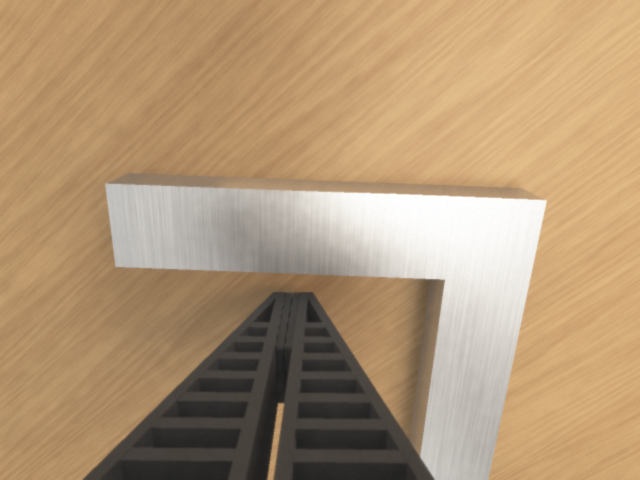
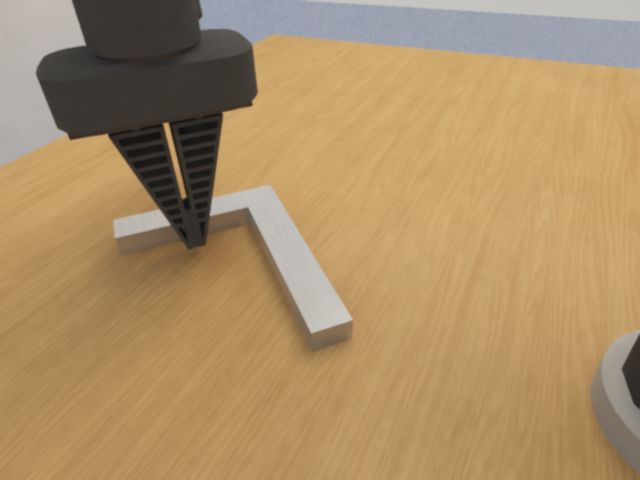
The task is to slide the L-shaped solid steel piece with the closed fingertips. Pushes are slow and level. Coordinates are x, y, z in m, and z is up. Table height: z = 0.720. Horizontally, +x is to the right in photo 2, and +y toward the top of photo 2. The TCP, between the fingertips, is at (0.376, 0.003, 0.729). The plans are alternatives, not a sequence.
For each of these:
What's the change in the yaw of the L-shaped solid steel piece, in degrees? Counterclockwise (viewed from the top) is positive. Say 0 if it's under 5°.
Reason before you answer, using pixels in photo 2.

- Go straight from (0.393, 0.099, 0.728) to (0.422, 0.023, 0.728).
Center of mass: (246, 240)
Path: (237, 175) to (262, 224)
Looking along the push, its line passes 0.016 m left of the center of mass.
Pushing on the left turns it clockwise.
Answer: -6

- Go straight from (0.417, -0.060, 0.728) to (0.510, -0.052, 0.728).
Center of mass: (246, 240)
Path: (238, 303) to (391, 291)
Looking along the push, its line passes 0.063 m right of the center of mass.
Pushing on the right turns it counterclockwise.
Answer: 30

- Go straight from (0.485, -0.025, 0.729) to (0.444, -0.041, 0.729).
Center of mass: (246, 240)
Path: (349, 263) to (286, 281)
Looking along the push, its line passes 0.053 m left of the center of mass.
Pushing on the left turns it clockwise.
Answer: -16

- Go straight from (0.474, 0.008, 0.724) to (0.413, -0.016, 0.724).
Center of mass: (246, 240)
Path: (331, 239) to (243, 262)
Looking along the push, its line passes 0.018 m left of the center of mass.
Pushing on the left turns it clockwise.
Answer: -14

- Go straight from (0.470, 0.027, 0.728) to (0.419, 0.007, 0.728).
Center of mass: (246, 240)
Path: (325, 219) to (254, 237)
Looking along the push, its line passes 0.001 m right of the center of mass.
That leaves almost no lever to turn it.
Answer: 0
